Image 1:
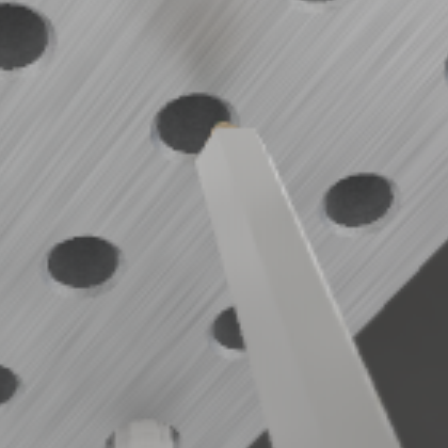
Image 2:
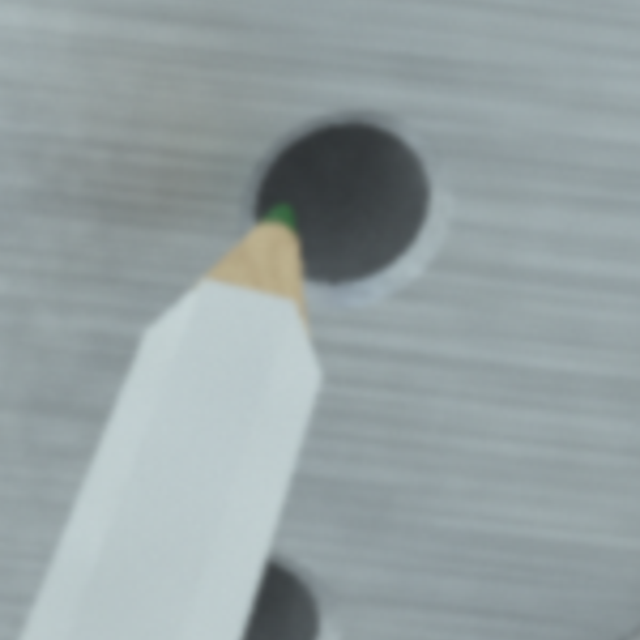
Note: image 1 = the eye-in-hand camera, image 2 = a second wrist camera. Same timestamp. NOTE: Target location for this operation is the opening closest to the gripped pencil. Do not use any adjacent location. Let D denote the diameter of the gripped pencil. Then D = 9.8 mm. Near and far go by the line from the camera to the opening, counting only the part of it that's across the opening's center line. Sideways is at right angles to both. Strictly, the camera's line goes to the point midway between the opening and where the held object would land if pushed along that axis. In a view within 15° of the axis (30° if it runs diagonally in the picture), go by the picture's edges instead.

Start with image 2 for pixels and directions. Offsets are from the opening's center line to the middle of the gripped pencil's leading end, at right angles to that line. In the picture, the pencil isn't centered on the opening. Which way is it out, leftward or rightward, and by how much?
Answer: Leftward, 3.1 mm
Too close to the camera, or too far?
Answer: Too close.
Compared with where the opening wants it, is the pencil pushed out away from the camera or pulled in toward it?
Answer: Pulled in
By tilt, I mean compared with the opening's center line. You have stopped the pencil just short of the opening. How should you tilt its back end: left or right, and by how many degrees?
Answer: Right, 21°
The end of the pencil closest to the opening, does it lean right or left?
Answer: It leans right.
